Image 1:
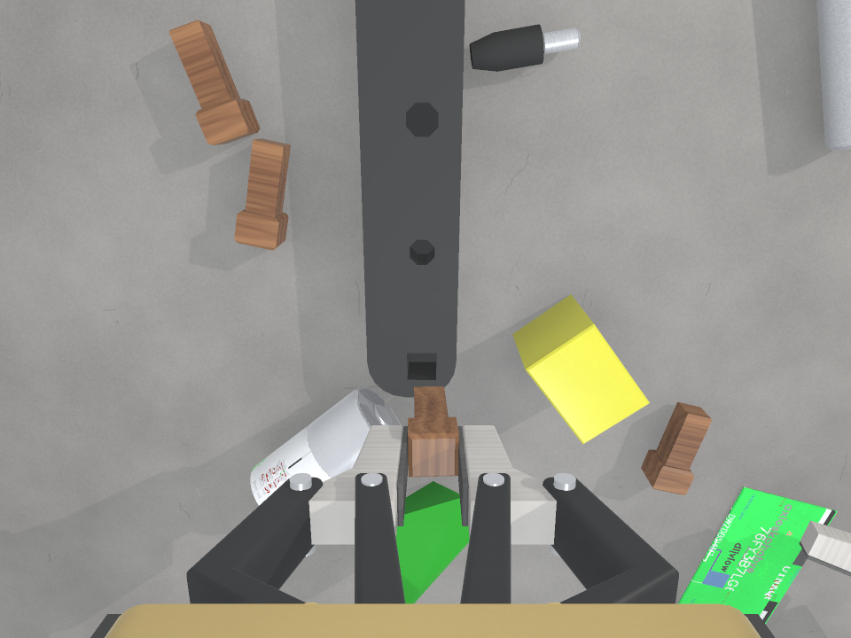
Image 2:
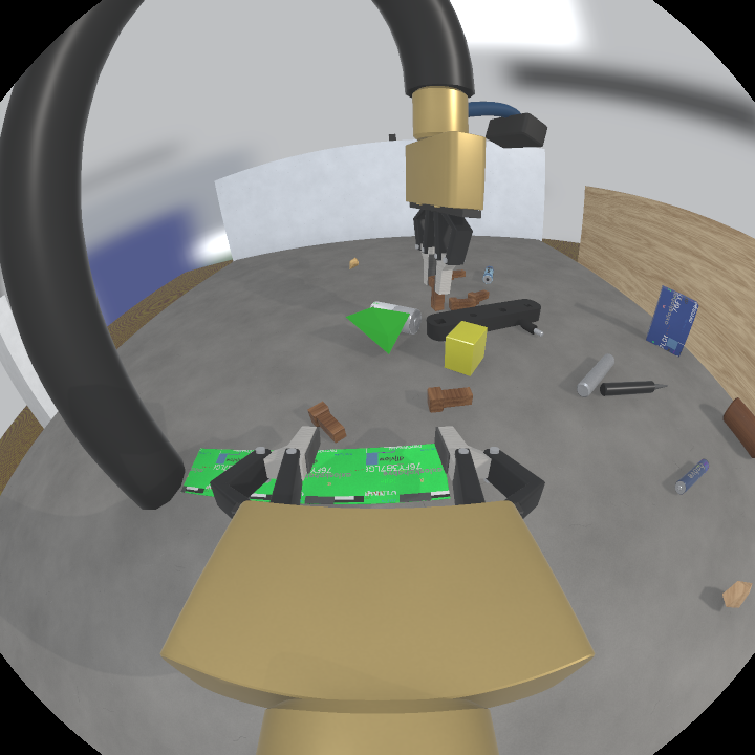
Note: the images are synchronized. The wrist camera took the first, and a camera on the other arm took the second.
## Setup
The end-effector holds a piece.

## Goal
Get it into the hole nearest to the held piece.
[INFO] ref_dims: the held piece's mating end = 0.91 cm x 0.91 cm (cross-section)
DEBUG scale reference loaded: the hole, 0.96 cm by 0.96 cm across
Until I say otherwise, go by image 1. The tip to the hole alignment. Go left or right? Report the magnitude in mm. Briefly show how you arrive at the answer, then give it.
Tip at (429, 399), hole at (421, 366)
Gap along the axis ≈ 15.4 mm
Pushed straight in, it lands at (429, 378)
Its miss has a component of 7.9 px right
Scale that way ≈ 3.05 px/mm
Offset = 7.9 / 3.05 = 2.6 mm
=> left, 2.6 mm
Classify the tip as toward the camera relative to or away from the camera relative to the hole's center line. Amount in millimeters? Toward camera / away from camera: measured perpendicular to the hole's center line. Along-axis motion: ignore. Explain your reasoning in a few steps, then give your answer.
Image 1: tip at (429, 399), hole at (421, 366)
Image 2: tip at (437, 308), hole at (440, 321)
Let g be the gap along the axis, d the offset away from image 1's camera, and s the offset to the right in image 1
s ≈ 2.6 mm
In image 1 it looks 9.9 mm out along the axis: 0.41 g + 0.91 d - 0.02 s = 9.9
In image 2 it looks 11.9 mm out along the axis: 0.89 g - 0.19 d - 0.41 s = 11.9
Solving: g = 15.4 mm, d = 4.0 mm
=> away, 4.0 mm
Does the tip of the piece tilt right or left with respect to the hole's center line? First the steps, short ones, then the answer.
Tip at (429, 399)
30 mm back along its center line: (433, 454)
If it were straight, that would be at (428, 454)
The difference has a component of 5.1 px right
At about 3.93 px/mm, that's 5.1 / 3.93 = 1.3 mm
Its back end leans asin(1.3 / 30) = 2° that way, so its tip points left
=> left
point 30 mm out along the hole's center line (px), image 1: (419, 410)
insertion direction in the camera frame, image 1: [0.00, -0.34, 0.94]
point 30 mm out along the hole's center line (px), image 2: (440, 292)
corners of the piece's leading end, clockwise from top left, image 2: (431, 307), (439, 305), (444, 309), (435, 311)
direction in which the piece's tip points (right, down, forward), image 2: [0.09, 0.76, 0.64]
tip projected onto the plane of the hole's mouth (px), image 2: (437, 323)
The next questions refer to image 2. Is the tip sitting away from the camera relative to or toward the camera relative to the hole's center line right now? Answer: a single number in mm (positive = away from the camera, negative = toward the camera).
-4.0
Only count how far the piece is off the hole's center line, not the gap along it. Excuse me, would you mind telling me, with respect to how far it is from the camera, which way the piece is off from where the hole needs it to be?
Too near the camera
